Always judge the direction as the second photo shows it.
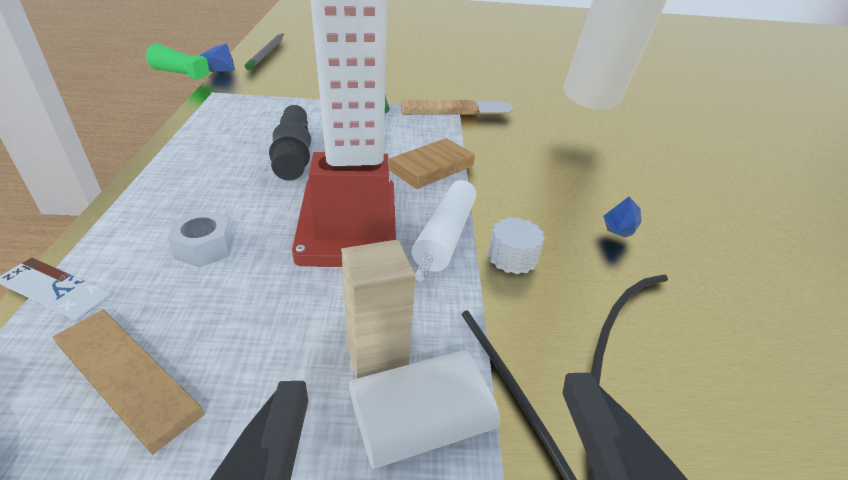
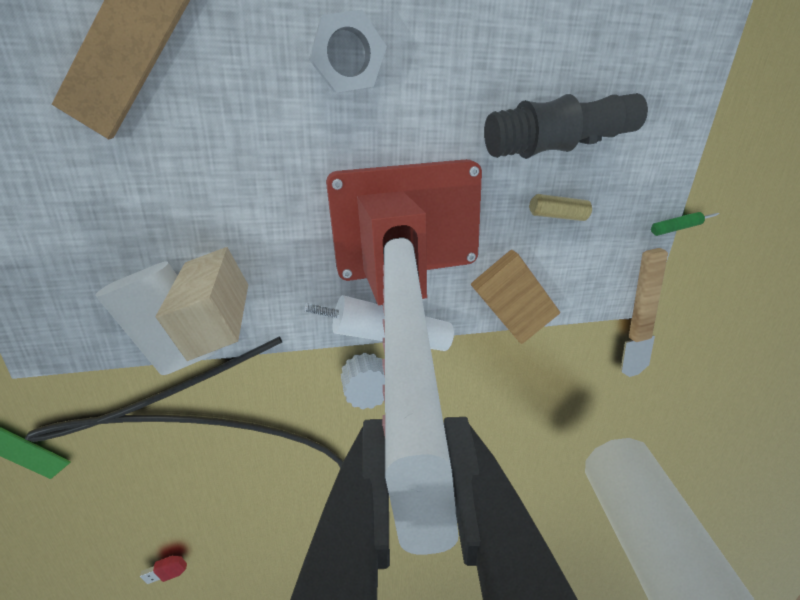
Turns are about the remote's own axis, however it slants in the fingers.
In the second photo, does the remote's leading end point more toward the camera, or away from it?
away
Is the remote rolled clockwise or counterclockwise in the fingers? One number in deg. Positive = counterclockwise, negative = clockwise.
7
